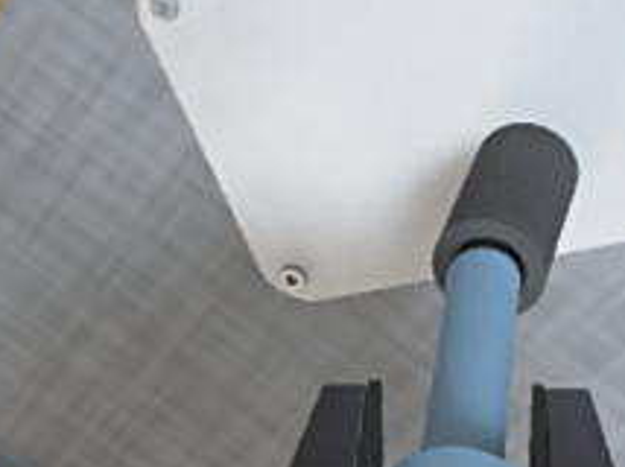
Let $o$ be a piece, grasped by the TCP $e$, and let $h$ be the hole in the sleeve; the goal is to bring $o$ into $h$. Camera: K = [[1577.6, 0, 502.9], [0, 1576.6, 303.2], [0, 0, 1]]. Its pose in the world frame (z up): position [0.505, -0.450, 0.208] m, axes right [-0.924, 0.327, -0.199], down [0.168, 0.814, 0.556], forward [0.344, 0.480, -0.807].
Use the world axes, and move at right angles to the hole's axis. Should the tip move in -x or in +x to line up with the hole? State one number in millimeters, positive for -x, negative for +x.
-1.6

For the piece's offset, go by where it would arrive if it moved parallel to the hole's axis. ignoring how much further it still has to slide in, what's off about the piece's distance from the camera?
it's too close

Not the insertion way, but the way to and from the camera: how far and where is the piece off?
2.9 mm too close to the camera

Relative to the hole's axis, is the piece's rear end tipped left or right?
Right

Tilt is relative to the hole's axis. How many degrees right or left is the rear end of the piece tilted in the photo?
8° right.

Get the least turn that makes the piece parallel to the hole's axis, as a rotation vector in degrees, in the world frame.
[3, 8, 0]

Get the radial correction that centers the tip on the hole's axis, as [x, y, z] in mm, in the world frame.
[1.6, 2.4, 0.0]
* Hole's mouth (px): [488, 270]
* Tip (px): [483, 279]
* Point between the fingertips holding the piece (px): [456, 422]
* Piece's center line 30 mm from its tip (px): [464, 435]
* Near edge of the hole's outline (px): [499, 242]
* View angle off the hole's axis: 35°
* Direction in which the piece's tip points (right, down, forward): [0.06, -0.57, 0.82]
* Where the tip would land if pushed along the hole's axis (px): [494, 252]
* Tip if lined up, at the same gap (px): [478, 297]
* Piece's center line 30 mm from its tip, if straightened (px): [424, 432]
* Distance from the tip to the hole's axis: 2.9 mm
